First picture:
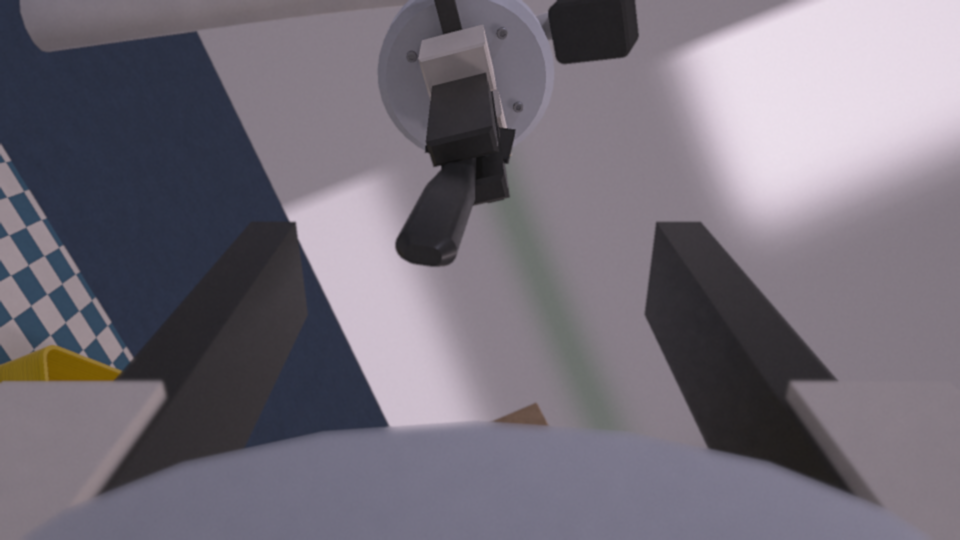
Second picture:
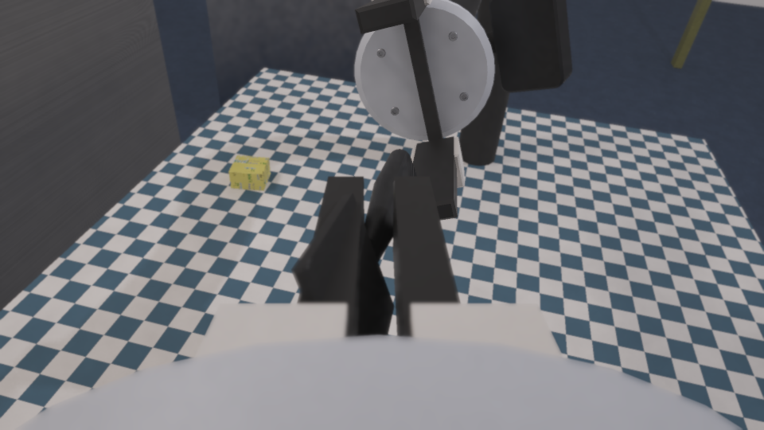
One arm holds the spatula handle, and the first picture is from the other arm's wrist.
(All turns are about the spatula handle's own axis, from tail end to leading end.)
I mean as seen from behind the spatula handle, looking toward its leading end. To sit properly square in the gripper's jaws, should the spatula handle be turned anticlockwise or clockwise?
Clockwise
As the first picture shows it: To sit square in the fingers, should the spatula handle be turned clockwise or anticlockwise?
Anticlockwise
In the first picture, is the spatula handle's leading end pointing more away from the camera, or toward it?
Toward
